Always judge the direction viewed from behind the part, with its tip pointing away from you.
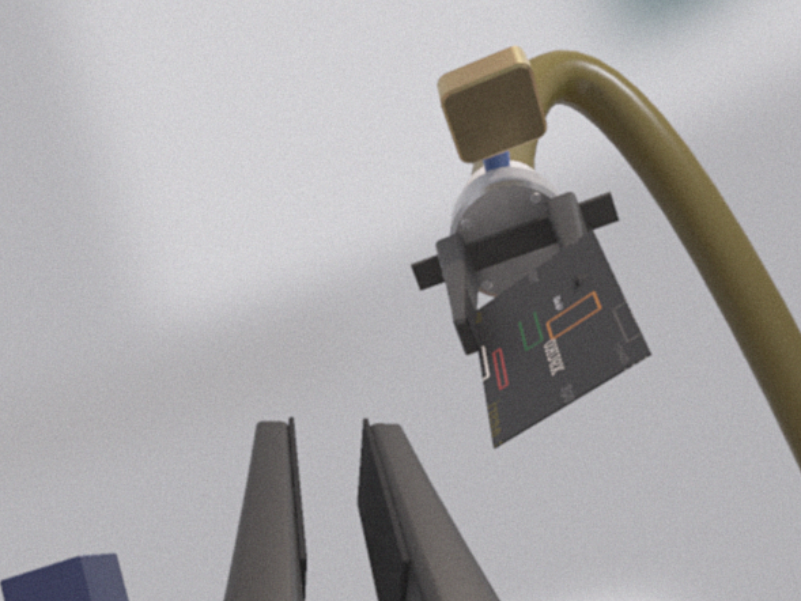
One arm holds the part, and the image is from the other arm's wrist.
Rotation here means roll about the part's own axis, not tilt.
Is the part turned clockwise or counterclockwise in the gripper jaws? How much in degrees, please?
clockwise, 19°
